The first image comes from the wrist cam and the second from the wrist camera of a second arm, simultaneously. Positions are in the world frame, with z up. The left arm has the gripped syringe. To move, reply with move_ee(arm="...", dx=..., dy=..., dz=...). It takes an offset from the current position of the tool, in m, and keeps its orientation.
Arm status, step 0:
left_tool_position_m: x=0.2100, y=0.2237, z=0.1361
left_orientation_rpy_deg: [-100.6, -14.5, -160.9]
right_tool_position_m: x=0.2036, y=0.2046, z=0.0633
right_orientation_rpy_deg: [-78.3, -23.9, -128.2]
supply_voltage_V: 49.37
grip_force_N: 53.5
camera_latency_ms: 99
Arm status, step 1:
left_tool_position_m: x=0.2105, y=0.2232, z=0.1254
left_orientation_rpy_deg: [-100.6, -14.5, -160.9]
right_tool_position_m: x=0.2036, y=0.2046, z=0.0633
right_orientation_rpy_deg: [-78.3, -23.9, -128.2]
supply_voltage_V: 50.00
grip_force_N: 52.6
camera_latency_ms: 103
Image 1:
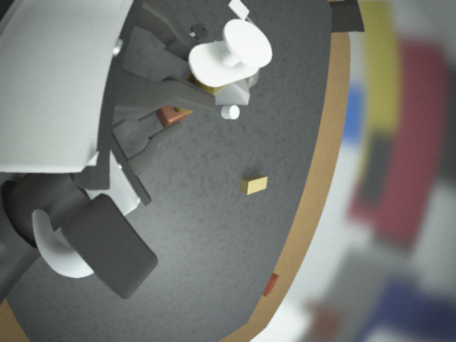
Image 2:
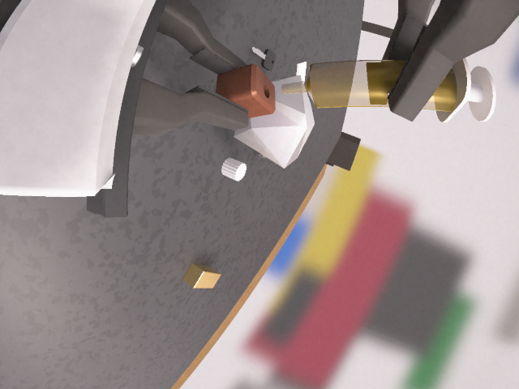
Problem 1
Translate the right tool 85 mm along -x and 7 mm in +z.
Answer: move_ee(arm="right", dx=-0.0850, dy=0.0000, dz=0.0070)
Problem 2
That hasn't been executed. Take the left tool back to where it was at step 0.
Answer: move_ee(arm="left", dx=-0.0005, dy=0.0005, dz=0.0107)
